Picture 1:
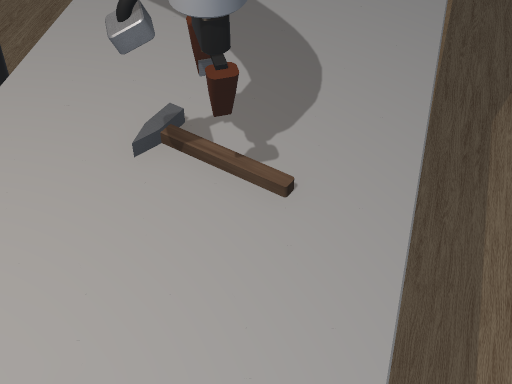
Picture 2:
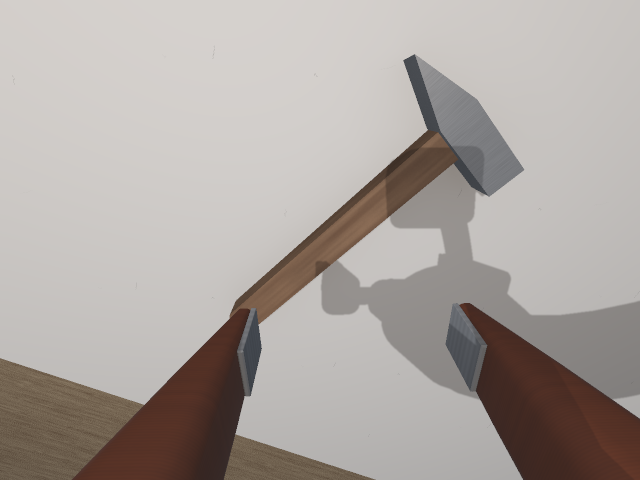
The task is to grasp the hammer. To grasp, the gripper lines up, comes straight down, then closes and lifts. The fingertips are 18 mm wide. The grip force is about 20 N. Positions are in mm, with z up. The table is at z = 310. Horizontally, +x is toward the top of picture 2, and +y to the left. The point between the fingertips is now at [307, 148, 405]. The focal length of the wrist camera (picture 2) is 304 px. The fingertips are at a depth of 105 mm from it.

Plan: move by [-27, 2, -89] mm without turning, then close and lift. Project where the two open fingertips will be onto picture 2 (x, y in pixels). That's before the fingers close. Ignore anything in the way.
[284, 270] and [384, 267]

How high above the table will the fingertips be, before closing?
6 mm

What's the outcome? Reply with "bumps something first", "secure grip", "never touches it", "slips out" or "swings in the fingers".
bumps something first

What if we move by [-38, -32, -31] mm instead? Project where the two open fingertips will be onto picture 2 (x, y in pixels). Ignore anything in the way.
[342, 346] and [476, 343]

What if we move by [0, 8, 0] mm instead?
[235, 328] and [424, 324]

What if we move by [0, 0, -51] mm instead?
[277, 259] and [408, 256]

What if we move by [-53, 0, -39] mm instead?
[280, 357] and [402, 355]

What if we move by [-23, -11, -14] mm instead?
[297, 348] and [453, 344]

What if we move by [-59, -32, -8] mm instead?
[344, 420] and [489, 417]

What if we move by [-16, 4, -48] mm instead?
[271, 290] and [399, 287]
